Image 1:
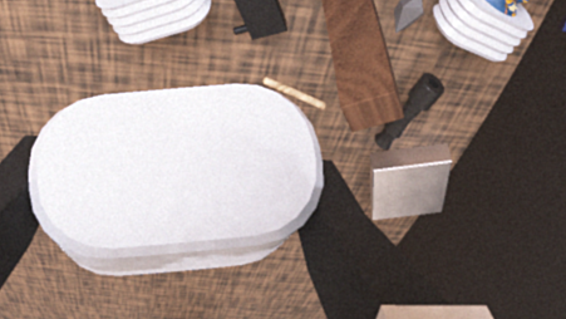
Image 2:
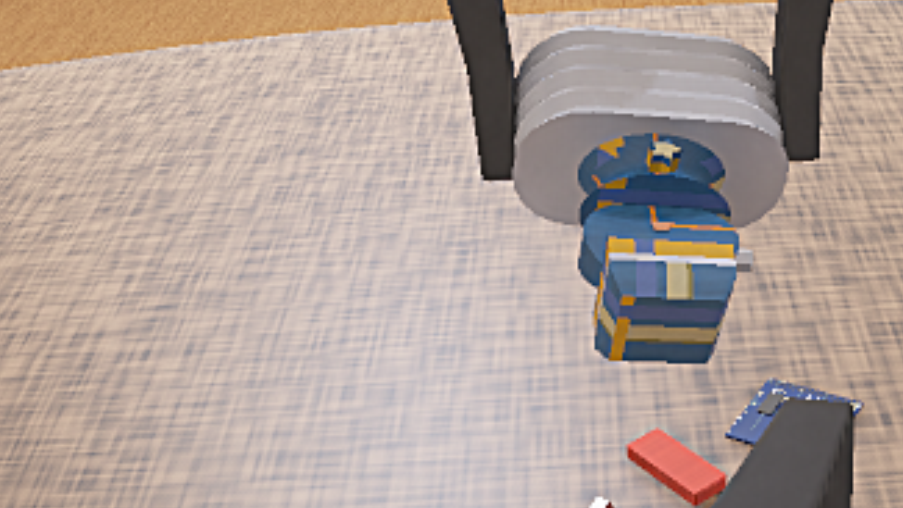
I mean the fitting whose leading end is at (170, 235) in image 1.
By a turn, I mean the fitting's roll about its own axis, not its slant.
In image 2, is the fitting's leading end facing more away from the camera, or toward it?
Toward
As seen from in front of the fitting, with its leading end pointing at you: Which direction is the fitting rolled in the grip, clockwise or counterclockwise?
Clockwise
